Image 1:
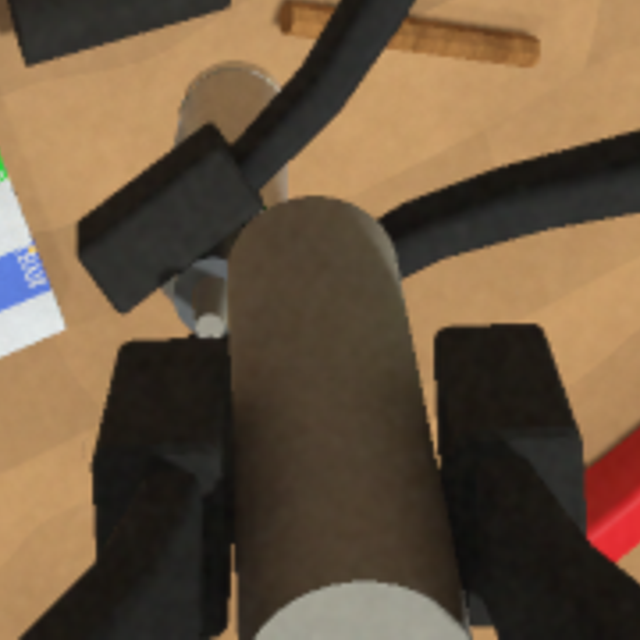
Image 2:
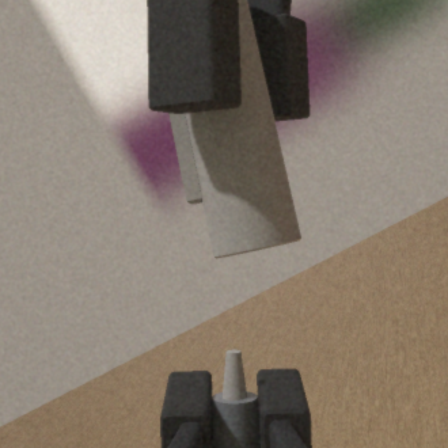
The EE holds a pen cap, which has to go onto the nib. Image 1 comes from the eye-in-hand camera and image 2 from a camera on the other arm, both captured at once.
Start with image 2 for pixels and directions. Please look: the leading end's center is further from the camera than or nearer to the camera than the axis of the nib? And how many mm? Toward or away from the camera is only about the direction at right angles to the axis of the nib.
nearer, 14.6 mm
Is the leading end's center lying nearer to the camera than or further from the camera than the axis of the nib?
nearer
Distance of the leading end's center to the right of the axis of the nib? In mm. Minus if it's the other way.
4.6
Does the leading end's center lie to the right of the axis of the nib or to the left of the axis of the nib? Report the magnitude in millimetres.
right, 4.6 mm
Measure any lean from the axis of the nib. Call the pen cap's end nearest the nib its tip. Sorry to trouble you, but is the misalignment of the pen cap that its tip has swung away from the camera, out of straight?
No
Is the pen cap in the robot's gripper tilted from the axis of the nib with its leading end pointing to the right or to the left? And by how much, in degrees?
right, 10 degrees
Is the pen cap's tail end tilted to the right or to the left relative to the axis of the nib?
left
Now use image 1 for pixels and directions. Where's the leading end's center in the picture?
[312, 271]
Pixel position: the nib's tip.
[209, 328]
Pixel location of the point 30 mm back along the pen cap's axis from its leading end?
[339, 513]
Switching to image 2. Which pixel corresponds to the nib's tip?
[233, 351]
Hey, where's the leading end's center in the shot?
[258, 249]
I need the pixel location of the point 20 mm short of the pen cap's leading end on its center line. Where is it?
[231, 126]
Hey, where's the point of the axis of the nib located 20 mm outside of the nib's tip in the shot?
[230, 235]
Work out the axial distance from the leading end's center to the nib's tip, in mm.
18.6 mm
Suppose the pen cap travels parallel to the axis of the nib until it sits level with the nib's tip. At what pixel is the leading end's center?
[262, 372]
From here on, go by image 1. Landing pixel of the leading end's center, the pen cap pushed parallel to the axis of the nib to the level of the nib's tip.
[310, 199]
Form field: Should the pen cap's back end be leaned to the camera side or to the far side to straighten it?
The back end should be leaned 10° to the camera side.
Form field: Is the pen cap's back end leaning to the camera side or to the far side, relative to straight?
The back end leans 10° to the far side.
